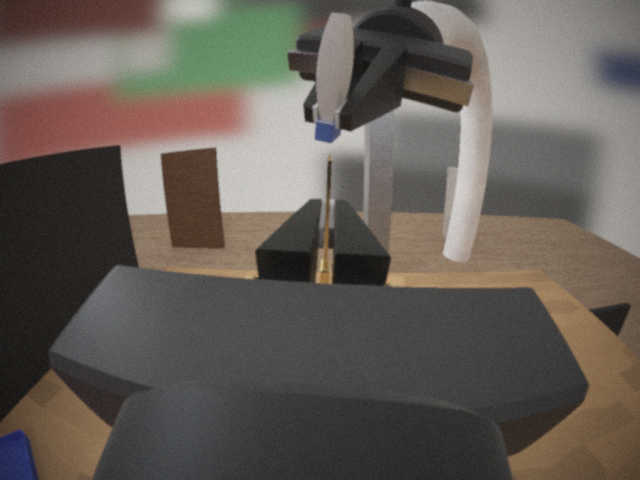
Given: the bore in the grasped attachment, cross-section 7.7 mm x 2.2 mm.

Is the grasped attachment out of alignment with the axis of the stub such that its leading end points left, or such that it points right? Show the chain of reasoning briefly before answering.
Leading end at [327, 137]
50 mm back along its center line: [338, 35]
If it were straight, that would be at [331, 35]
The difference has a component of 7.8 px right
At about 2.28 px/mm, that's 7.8 / 2.28 = 3.4 mm
Its rear end leans asin(3.4 / 50) = 4° that way, so its leading end points left
Answer: Left
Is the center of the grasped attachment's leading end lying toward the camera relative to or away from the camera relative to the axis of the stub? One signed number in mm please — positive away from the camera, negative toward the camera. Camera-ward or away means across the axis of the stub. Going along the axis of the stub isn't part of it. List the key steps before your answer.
Leading end at [327, 137], stub at [329, 156]
Gap along the axis ≈ 1.4 mm
Pushed straight on, it lands at [327, 140]
Its miss has a component of 16.3 px away from the camera
Scale that way ≈ 0.6 px/mm
Offset = 16.3 / 0.6 = 27.2 mm
Answer: 27.2
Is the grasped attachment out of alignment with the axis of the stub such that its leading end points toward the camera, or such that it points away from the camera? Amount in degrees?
Away, 6 degrees
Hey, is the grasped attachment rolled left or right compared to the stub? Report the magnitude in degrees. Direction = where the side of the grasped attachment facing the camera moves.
Left, 18 degrees
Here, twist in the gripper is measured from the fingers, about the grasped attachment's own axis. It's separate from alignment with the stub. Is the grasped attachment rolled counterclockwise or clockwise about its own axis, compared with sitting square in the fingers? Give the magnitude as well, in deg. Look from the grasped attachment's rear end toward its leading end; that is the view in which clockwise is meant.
Counterclockwise, 5 degrees
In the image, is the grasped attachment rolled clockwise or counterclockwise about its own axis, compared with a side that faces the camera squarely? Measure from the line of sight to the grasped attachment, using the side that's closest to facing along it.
Clockwise
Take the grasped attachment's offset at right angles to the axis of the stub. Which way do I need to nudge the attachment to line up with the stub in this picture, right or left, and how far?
Right, 1.2 mm
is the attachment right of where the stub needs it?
no
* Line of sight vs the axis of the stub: 72 degrees
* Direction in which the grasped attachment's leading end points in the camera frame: [-0.09, 0.76, 0.64]
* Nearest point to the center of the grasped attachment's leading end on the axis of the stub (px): [330, 153]
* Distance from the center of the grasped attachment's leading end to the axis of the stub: 26.9 mm
